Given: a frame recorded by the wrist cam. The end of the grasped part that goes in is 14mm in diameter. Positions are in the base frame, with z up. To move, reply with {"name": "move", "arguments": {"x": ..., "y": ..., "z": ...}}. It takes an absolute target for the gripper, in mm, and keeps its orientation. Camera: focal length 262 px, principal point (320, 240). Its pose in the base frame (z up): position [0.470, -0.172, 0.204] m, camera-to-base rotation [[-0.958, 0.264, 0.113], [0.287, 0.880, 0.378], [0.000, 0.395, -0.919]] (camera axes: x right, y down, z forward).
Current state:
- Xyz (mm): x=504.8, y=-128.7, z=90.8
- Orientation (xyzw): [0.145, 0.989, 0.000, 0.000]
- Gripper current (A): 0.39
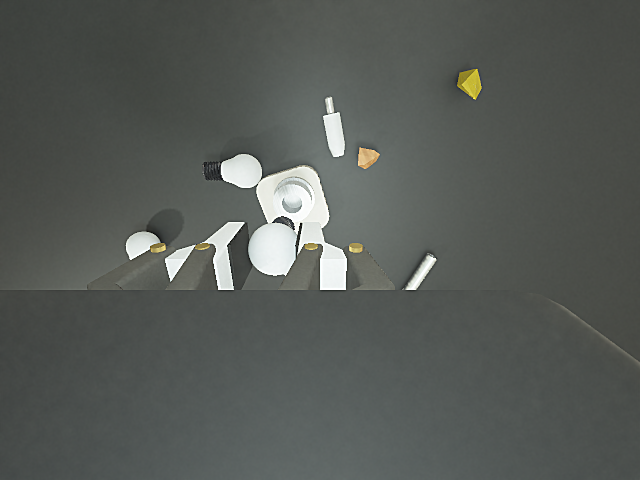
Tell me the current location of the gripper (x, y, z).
x=504.8, y=-128.7, z=90.8
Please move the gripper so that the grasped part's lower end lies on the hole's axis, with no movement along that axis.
{"name": "move", "arguments": {"x": 503.1, "y": -130.5, "z": 90.8}}
